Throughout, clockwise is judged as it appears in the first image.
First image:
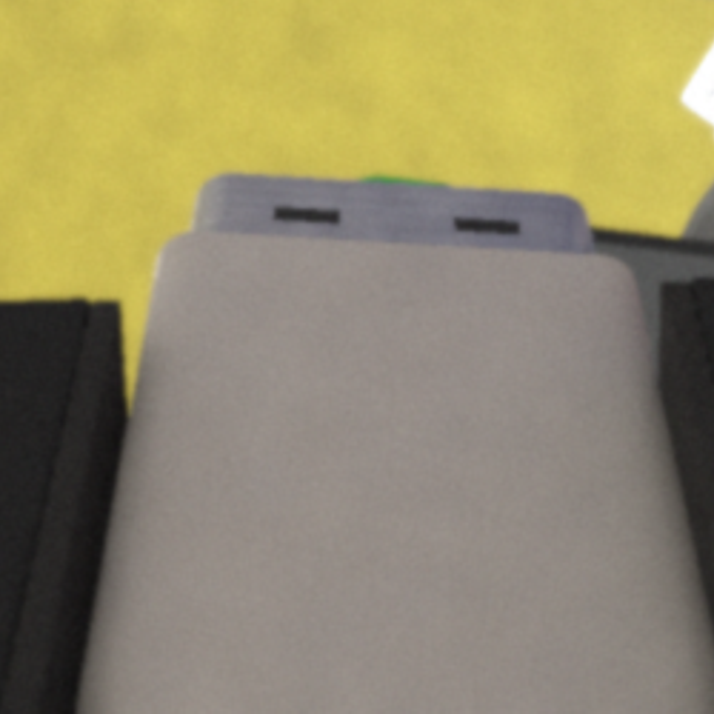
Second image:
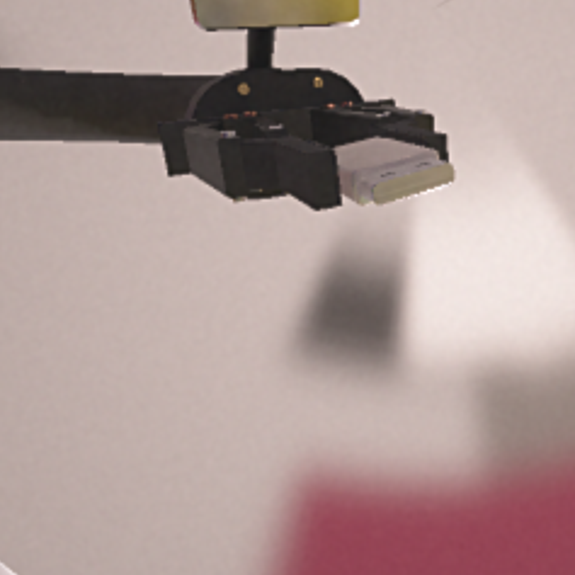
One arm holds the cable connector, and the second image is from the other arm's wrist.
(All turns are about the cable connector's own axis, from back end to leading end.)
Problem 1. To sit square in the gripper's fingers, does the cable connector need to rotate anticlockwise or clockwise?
Anticlockwise
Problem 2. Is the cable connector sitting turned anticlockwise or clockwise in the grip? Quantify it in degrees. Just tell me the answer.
Clockwise, 6°
